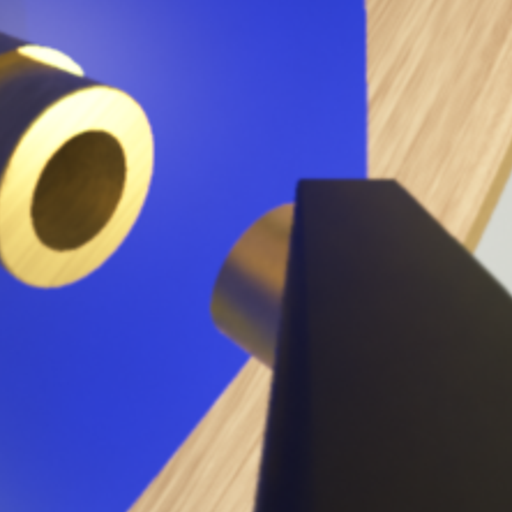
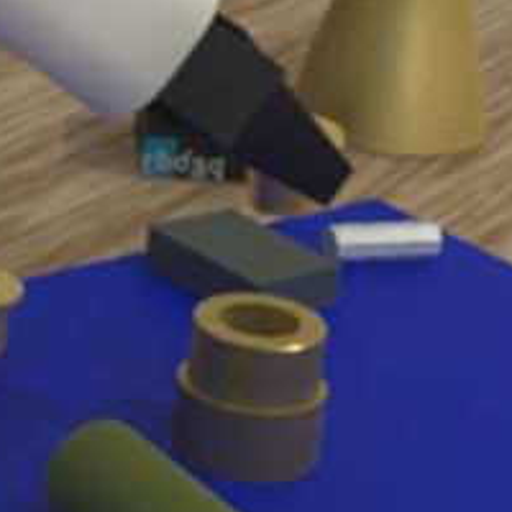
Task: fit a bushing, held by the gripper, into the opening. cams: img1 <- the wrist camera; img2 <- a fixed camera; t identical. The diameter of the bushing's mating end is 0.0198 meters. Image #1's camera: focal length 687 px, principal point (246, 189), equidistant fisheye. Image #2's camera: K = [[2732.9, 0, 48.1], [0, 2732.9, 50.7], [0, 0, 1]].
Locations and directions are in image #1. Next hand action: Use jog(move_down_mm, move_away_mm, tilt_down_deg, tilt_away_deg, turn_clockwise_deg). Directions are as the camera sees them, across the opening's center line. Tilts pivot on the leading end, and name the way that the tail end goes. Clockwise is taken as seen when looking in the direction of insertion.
jog(2.0, -2.7, -7, 6, 0)
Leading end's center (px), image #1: (265, 271)
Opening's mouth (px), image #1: (81, 191)
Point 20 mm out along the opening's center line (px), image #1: (180, 244)
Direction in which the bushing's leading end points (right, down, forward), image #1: [-0.71, -0.43, 0.56]
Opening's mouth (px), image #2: (260, 320)
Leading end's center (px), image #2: (288, 199)
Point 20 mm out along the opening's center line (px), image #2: (269, 244)
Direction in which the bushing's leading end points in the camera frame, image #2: [0.05, 0.92, 0.38]
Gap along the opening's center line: 3.17 cm
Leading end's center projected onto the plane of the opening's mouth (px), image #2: (273, 320)
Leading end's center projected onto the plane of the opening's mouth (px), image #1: (97, 185)
